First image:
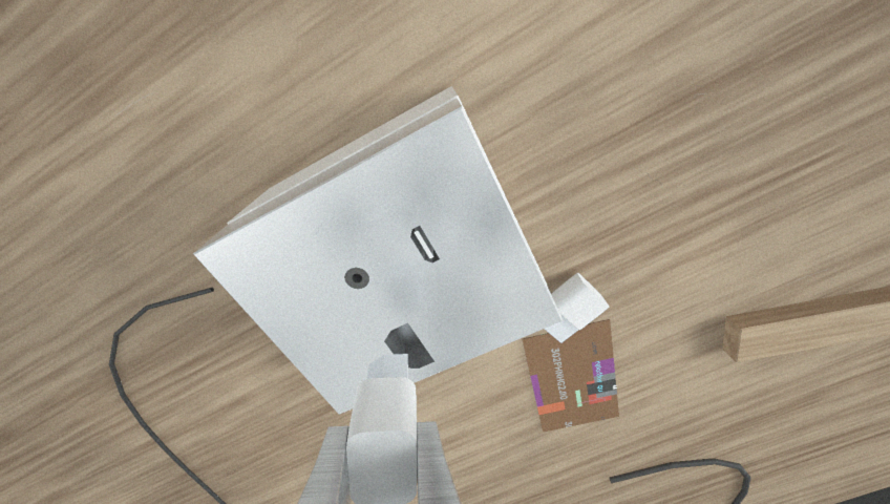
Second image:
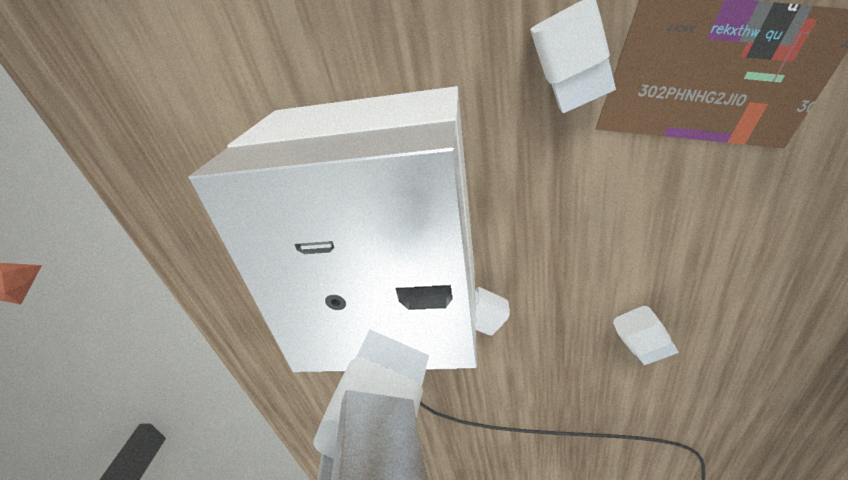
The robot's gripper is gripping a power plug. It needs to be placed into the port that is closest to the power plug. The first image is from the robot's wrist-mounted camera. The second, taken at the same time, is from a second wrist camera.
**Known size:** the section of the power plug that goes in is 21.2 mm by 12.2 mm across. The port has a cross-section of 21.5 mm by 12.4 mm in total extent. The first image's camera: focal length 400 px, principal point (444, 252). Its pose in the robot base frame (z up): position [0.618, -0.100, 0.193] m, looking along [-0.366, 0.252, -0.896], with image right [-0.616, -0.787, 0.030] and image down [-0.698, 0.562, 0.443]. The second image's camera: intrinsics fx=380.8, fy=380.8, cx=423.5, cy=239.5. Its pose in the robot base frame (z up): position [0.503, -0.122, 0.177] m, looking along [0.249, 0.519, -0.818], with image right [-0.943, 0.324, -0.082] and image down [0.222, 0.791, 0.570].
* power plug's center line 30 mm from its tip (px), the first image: (383, 456)
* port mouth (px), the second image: (424, 298)
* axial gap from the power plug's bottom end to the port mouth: 25 mm
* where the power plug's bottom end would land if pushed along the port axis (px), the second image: (403, 299)
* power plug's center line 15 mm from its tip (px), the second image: (380, 389)

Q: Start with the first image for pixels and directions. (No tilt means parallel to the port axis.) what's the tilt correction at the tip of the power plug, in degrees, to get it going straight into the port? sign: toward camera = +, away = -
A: +9°

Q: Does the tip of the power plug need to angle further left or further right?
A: Further right

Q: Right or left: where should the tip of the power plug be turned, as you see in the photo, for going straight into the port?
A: right
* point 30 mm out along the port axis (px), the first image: (402, 410)

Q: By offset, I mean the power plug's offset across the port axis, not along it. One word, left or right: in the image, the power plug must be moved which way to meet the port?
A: right
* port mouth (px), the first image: (407, 348)
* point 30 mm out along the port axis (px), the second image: (417, 363)
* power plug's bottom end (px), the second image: (393, 353)

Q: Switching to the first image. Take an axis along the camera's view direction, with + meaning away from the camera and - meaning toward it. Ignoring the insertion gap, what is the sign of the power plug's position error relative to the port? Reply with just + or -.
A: -

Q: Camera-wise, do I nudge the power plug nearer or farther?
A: farther
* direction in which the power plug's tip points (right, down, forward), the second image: [0.20, -0.47, 0.86]
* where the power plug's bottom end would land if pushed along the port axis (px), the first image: (395, 333)

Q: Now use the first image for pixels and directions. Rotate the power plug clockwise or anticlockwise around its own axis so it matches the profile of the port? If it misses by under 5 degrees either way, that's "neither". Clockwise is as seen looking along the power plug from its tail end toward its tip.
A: anticlockwise
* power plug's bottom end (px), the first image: (389, 383)

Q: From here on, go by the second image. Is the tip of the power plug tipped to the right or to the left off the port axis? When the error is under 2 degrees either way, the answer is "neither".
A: right

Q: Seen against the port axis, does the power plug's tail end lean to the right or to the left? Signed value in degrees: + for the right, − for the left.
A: -8
